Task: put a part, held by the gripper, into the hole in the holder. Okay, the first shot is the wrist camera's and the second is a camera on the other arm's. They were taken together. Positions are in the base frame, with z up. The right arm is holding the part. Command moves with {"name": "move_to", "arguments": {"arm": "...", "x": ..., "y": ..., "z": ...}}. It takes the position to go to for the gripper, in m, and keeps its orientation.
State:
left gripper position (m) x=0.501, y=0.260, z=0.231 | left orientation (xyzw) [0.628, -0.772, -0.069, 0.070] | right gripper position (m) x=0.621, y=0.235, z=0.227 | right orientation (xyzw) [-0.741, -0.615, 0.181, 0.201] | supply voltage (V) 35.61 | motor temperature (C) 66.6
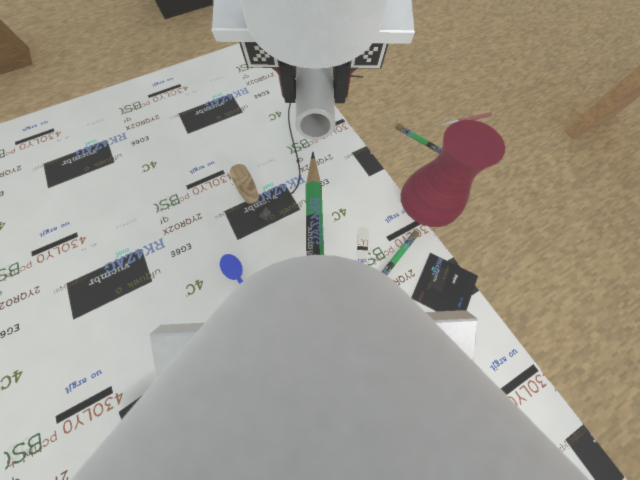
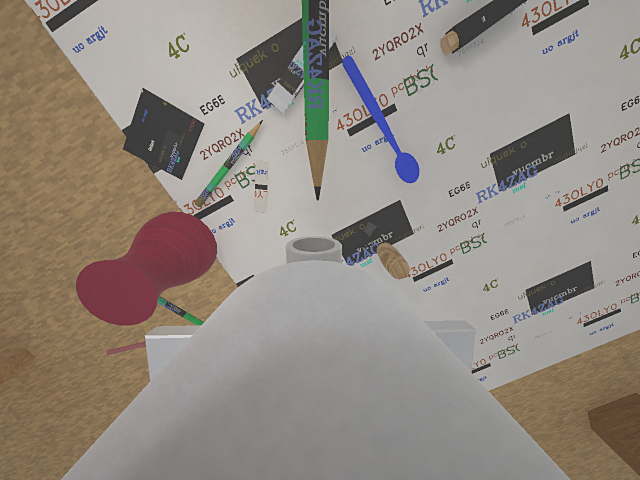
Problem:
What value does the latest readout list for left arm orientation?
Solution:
[0.628, -0.772, -0.069, 0.070]
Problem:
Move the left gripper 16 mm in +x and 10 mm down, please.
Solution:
{"name": "move_to", "arguments": {"arm": "left", "x": 0.517, "y": 0.260, "z": 0.221}}
